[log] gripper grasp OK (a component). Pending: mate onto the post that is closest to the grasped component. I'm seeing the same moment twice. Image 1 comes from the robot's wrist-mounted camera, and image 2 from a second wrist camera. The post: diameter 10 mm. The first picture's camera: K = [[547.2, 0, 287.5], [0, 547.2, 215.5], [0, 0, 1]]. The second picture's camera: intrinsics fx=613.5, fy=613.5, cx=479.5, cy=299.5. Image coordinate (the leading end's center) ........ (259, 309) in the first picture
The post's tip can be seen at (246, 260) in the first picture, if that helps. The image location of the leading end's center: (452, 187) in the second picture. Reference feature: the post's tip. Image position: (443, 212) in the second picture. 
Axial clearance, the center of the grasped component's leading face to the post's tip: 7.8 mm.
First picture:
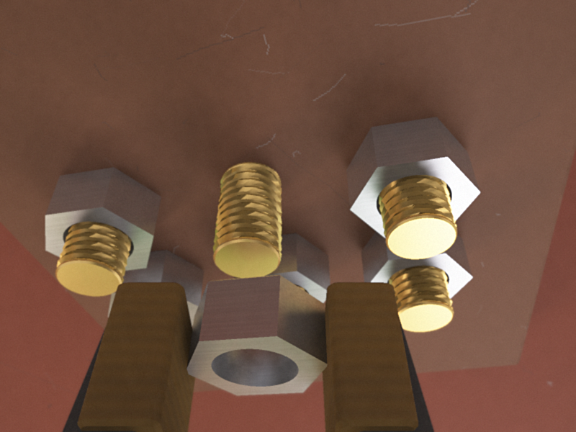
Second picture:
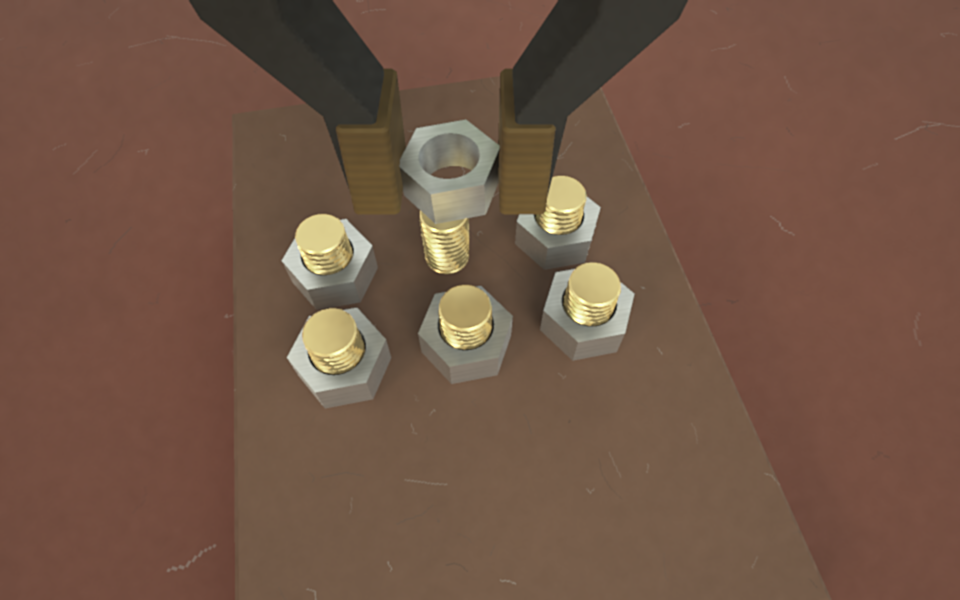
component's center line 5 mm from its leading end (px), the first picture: (257, 343)
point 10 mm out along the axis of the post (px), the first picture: (243, 323)
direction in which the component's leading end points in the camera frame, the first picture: [0.04, -0.77, 0.64]
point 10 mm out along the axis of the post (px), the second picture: (441, 178)
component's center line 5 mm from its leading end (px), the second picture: (450, 169)
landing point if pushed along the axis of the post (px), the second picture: (454, 213)
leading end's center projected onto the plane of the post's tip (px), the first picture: (261, 261)

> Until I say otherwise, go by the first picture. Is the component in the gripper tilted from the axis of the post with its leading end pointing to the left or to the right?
right

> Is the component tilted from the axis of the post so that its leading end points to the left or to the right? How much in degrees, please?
right, 2°

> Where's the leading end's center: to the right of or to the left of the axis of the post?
right

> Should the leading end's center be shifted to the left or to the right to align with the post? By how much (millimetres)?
left, 2 mm

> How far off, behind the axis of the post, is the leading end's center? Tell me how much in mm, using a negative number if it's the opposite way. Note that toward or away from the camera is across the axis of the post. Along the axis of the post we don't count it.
0

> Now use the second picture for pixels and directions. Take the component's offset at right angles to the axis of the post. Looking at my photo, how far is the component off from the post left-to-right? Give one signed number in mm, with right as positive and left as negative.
+2 mm

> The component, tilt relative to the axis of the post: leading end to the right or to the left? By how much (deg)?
right, 2°
